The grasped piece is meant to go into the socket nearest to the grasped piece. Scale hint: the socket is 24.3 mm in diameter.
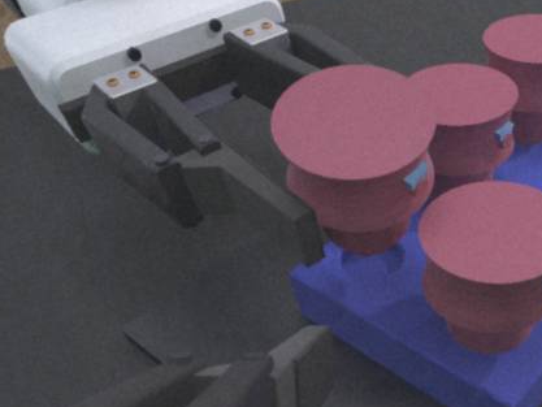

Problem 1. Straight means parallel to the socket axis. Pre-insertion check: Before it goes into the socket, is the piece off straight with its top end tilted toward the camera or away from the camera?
Its top end is tilted 11° toward the camera.
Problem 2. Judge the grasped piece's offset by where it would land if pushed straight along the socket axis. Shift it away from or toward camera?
Away
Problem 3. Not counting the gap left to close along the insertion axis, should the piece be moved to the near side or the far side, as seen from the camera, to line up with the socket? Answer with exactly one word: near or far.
far
